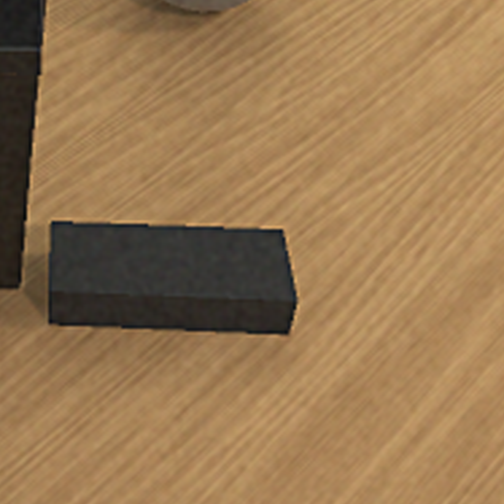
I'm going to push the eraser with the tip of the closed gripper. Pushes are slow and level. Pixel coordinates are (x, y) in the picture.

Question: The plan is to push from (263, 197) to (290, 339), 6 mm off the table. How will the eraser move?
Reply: It slides, and turns clockwise by about 50° (seen from above).

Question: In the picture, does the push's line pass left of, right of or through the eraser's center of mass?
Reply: Right of it

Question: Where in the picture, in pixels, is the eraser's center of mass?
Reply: (167, 276)

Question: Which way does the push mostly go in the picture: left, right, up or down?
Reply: down
